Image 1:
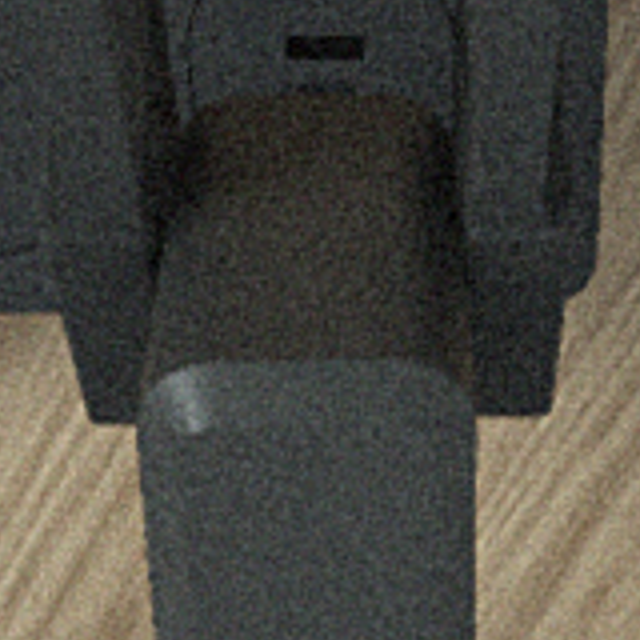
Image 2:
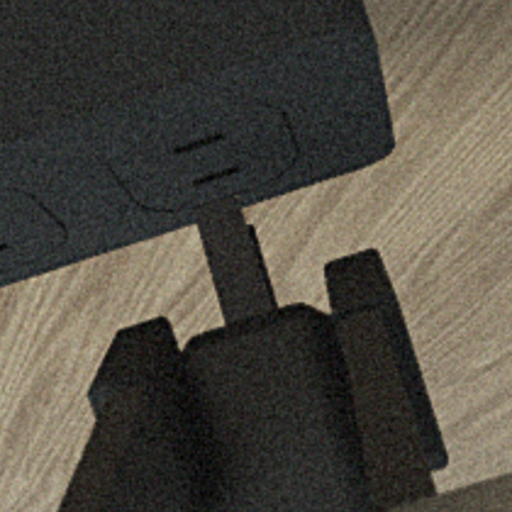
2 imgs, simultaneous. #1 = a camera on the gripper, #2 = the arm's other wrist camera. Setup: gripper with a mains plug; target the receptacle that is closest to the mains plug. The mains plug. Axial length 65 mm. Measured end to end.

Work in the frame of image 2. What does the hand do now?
It's lined up and straight, so push it straight in.
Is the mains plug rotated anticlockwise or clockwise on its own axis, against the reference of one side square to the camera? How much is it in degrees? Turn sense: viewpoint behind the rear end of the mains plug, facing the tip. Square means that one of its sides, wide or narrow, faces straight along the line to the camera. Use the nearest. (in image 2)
anticlockwise, 5.5°
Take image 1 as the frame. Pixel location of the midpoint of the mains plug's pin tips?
(324, 152)
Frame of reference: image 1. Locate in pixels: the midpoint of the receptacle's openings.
(326, 110)
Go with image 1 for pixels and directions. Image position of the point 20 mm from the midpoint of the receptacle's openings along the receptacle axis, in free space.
(323, 207)
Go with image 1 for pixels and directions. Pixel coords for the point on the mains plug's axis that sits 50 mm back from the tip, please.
(316, 455)
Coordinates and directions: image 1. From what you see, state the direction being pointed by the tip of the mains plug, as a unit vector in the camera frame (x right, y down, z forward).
[-0.12, -0.54, 0.83]
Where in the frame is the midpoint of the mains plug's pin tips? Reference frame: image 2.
(223, 216)
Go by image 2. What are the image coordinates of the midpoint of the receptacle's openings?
(207, 160)
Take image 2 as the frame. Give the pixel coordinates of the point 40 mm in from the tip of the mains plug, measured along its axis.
(304, 492)
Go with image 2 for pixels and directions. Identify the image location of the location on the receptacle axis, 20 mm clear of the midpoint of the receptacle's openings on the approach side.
(245, 290)
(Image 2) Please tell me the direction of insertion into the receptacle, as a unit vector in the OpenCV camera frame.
[-0.27, -0.92, 0.29]
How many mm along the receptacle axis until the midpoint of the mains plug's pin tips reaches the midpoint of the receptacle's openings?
9 mm
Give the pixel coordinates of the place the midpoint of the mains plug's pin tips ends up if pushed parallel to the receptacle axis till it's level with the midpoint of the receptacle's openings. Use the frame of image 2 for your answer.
(207, 161)
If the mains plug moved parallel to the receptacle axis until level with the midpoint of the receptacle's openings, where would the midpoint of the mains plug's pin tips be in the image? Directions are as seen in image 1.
(325, 112)
